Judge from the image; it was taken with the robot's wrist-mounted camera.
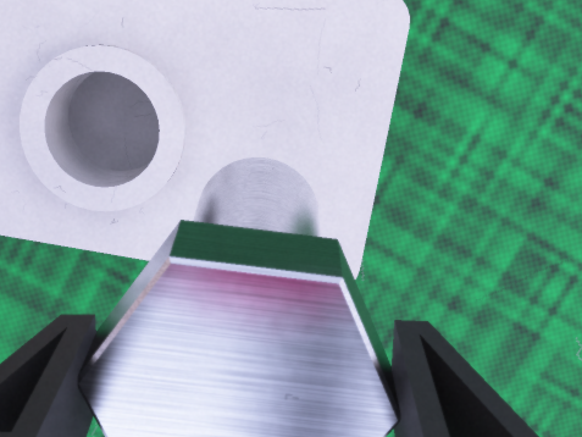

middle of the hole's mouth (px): (102, 130)
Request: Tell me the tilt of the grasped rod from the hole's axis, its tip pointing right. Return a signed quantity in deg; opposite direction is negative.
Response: 1.1
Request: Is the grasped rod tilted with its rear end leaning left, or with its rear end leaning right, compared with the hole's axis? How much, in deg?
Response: left, 1.1°
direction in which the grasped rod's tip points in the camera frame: [0.00, -0.39, 0.92]
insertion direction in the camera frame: [-0.02, -0.26, 0.96]
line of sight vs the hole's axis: 10.7°
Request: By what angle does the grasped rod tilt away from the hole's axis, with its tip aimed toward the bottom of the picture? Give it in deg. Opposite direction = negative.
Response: -7.7
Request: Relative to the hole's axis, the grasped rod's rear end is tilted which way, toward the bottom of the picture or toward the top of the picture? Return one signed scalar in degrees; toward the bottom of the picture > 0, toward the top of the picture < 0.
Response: 7.7
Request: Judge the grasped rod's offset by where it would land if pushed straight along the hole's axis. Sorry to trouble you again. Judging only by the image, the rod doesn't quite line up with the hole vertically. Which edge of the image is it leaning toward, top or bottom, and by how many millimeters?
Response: Bottom, 11.6 mm
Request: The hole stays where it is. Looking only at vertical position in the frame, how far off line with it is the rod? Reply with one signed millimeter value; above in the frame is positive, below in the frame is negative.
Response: -11.6 mm
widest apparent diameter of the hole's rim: 118 px
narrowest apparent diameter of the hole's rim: 112 px
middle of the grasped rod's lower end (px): (258, 217)
